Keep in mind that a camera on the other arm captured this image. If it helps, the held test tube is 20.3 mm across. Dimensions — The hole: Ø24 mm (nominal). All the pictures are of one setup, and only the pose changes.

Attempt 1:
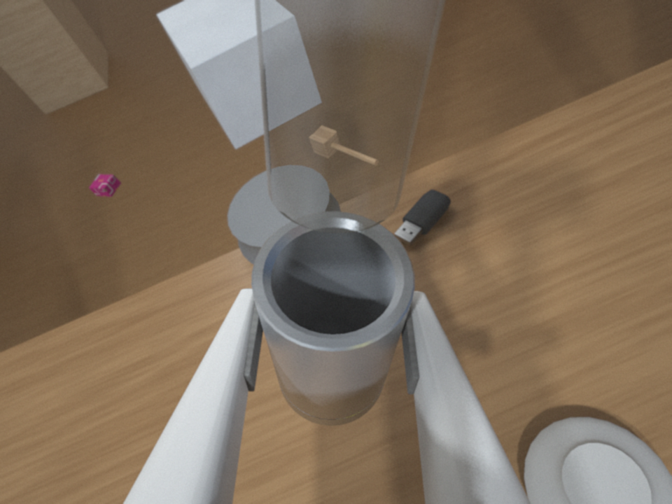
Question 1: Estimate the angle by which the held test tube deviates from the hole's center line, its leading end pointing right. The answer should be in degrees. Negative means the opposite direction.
-3

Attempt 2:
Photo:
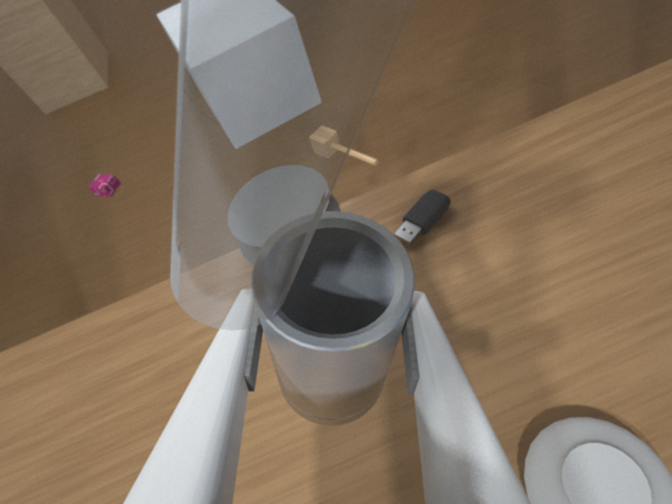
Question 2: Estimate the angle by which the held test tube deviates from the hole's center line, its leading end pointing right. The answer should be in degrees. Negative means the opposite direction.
-17

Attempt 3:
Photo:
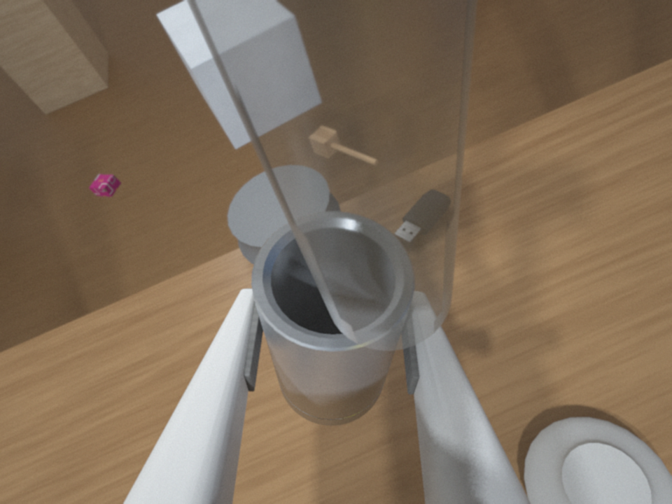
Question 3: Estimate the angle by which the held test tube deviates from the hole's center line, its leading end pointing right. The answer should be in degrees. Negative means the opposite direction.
11

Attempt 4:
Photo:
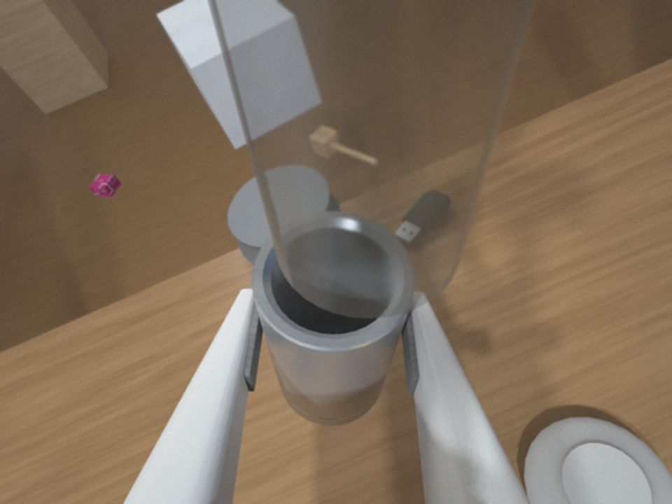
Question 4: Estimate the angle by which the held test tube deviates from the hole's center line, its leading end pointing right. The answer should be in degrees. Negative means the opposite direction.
4

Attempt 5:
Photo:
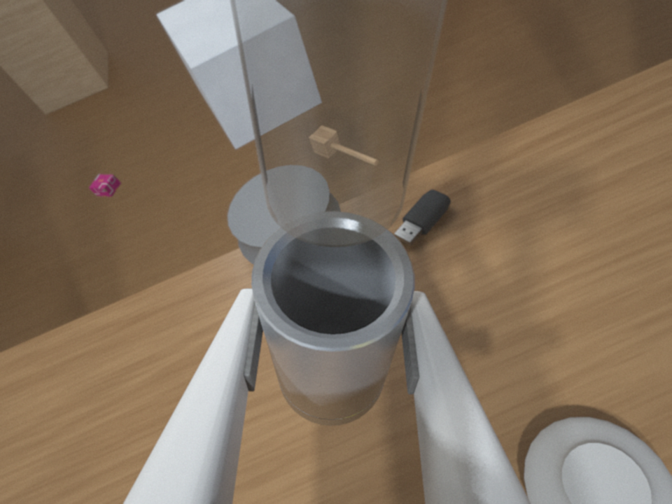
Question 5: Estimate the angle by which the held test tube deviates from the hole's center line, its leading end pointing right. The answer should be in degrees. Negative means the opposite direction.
0

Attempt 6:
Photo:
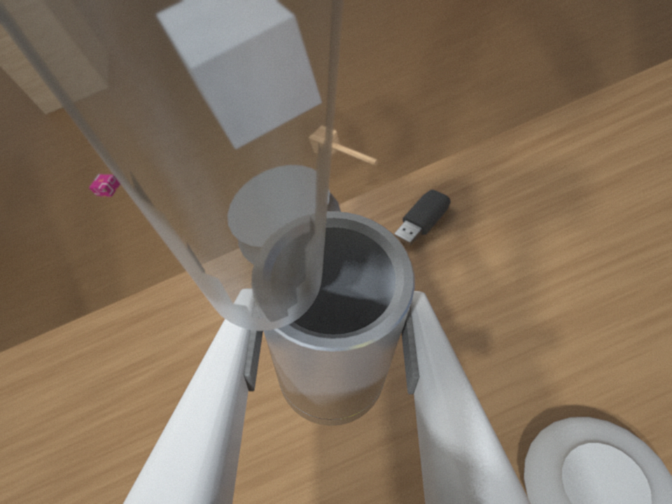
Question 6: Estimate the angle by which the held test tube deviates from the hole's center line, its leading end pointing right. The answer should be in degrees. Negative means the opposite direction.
-1

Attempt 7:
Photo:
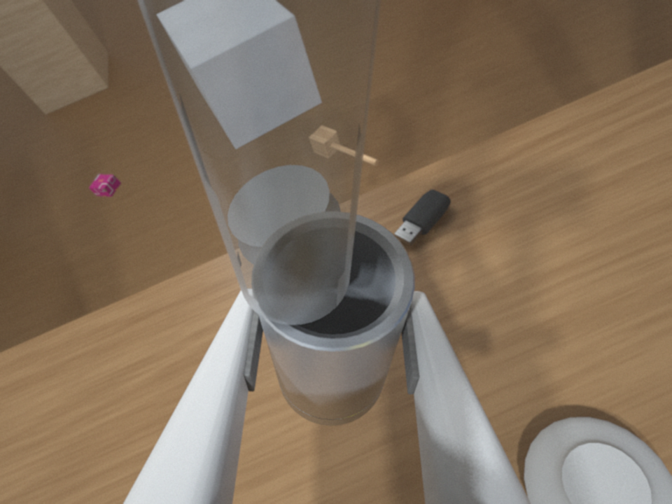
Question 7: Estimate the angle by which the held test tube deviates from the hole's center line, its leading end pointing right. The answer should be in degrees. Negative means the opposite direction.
0

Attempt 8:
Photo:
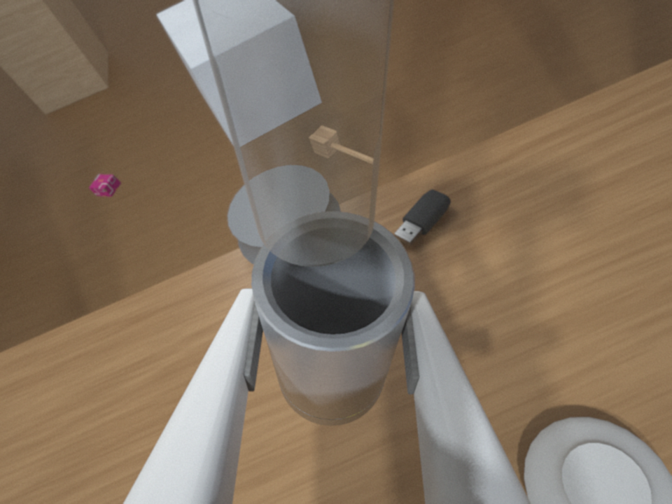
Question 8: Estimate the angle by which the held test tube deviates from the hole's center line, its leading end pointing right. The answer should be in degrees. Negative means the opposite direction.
2
